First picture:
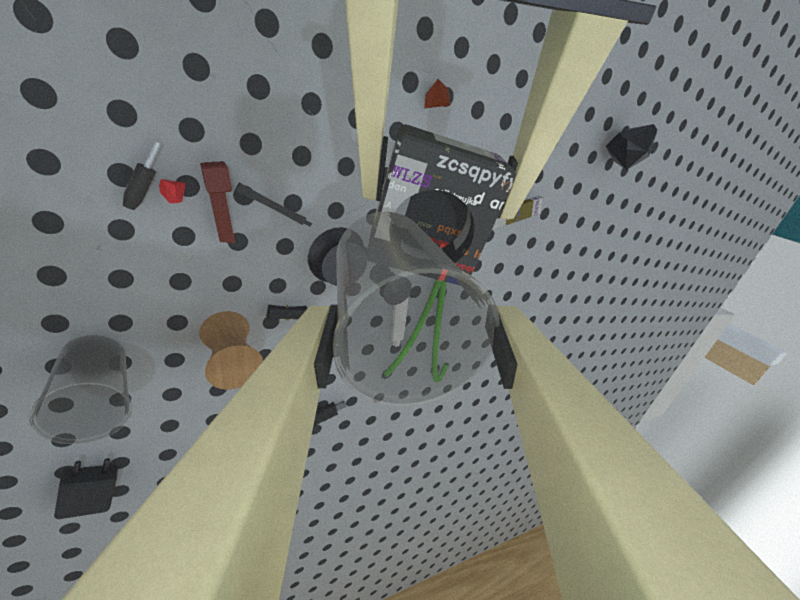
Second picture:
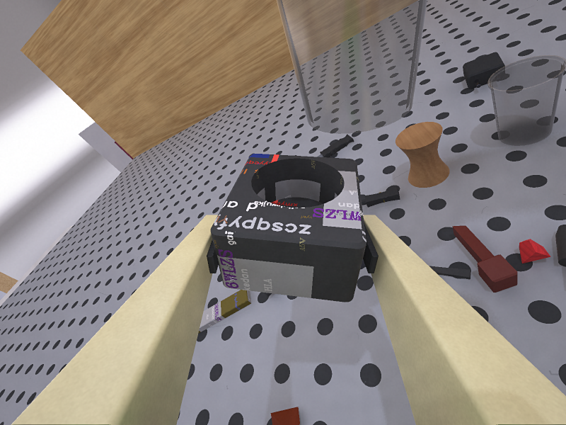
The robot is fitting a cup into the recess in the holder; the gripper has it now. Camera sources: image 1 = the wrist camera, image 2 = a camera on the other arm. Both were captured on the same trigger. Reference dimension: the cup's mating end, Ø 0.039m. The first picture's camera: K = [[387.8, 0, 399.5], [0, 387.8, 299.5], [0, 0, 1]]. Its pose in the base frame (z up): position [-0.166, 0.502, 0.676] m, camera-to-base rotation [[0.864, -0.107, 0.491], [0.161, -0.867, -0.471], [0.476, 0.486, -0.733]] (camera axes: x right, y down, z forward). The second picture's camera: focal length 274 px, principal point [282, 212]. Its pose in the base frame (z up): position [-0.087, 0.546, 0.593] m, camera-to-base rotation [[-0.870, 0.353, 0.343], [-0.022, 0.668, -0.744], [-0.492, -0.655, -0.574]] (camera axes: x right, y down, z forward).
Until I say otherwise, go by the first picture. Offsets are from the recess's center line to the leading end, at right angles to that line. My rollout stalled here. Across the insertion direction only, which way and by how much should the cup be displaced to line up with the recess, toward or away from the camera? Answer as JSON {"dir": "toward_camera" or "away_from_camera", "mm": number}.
{"dir": "away_from_camera", "mm": 3}
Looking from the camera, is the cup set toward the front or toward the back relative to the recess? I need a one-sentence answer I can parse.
It is set toward the front.
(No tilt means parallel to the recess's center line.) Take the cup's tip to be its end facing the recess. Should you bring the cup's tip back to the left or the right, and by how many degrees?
The right, 13°
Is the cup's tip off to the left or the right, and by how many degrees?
The left, 13°
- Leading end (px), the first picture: [382, 256]
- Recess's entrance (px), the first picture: [431, 232]
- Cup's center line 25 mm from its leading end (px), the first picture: [394, 285]
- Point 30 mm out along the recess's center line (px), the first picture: [436, 259]
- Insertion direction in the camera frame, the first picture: [0.00, -0.53, 0.85]
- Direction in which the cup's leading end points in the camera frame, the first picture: [-0.21, -0.52, 0.83]
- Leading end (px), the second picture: [357, 109]
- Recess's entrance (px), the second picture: [297, 179]
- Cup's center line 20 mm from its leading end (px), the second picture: [353, 52]
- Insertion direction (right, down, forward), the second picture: [0.02, 0.79, 0.62]
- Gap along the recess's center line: 30 mm
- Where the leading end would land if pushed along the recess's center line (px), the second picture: [346, 177]
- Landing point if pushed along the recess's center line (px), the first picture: [385, 229]
